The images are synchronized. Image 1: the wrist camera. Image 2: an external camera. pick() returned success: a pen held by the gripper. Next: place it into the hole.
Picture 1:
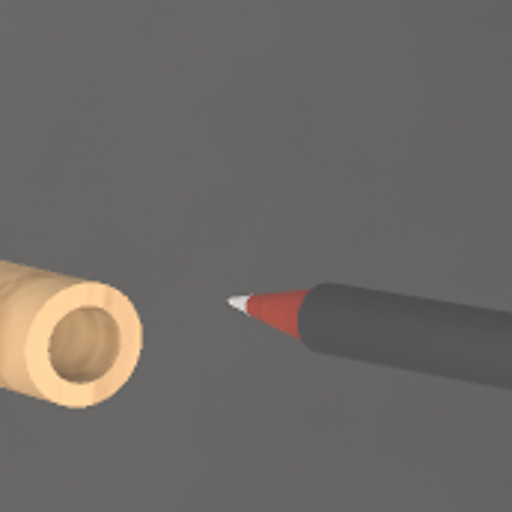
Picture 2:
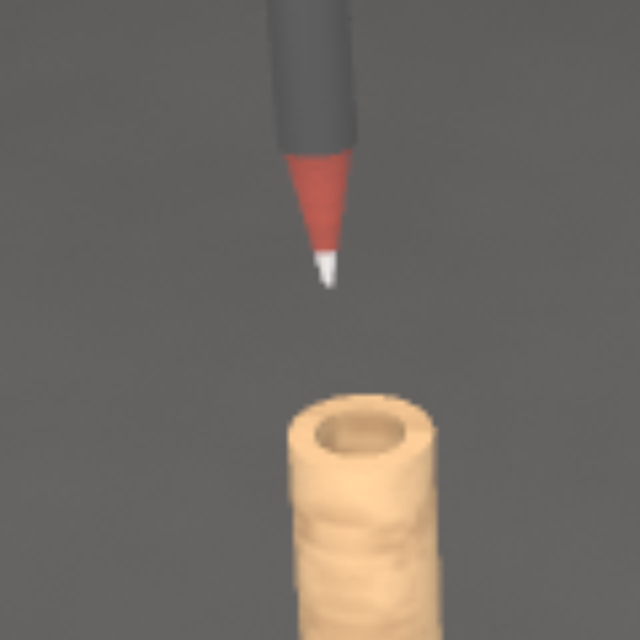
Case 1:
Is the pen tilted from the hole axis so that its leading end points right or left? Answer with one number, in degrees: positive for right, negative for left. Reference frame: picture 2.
1.1

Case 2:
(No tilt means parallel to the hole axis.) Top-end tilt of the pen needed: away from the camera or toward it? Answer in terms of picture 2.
The top end needs tilting 1.7° toward the camera.

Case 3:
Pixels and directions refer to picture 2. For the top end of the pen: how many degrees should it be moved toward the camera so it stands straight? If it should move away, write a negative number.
+1.7°

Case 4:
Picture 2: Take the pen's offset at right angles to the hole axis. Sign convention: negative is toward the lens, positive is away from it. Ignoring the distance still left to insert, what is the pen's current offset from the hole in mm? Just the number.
13.3

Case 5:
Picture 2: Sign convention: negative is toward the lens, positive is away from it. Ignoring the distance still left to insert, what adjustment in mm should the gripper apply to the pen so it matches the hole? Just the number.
-13.3
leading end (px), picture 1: [231, 301]
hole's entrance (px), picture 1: [85, 344]
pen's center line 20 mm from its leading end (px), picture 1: [348, 322]
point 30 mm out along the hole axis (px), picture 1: [252, 388]
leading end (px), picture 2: [328, 284]
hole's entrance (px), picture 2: [360, 432]
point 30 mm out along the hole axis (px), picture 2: [347, 169]
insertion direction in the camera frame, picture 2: [0.05, 0.85, 0.52]
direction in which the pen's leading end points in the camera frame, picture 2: [0.07, 0.87, 0.50]
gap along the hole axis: 0.0100 m
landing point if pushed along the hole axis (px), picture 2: [332, 367]
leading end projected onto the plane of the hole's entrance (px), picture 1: [178, 288]
